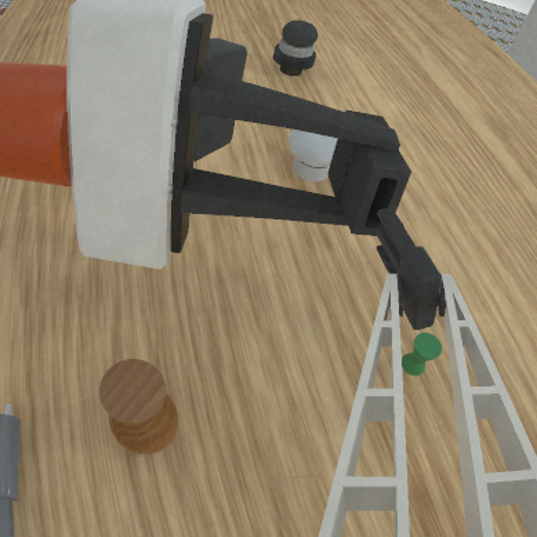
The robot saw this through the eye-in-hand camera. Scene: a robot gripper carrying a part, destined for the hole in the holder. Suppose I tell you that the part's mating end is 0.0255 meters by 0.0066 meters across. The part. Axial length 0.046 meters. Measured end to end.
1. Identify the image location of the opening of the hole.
(380, 204)
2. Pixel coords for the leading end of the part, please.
(383, 229)
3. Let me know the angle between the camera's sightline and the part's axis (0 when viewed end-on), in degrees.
45
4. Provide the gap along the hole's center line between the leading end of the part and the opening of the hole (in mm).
10
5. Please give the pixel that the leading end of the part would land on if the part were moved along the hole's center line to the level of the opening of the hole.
(378, 216)
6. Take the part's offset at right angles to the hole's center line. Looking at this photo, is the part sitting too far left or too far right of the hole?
It's sitting too far left.
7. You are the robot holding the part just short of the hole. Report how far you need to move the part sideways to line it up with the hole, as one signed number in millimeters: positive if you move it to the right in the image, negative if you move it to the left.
+3 mm
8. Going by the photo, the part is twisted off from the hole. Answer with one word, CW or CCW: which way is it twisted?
CCW
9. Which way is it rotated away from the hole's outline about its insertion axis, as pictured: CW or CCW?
CCW
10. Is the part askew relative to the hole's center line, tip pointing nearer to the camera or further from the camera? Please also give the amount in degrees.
4° nearer
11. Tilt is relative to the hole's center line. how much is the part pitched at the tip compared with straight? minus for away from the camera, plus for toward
+4°
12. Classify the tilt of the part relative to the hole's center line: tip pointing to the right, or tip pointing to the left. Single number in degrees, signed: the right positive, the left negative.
-5
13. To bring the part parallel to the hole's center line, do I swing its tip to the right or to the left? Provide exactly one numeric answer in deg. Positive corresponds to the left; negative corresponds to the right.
-5
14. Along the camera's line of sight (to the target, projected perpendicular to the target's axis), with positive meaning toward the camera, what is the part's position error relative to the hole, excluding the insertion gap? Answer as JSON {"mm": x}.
{"mm": -6}
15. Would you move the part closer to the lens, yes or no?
Yes
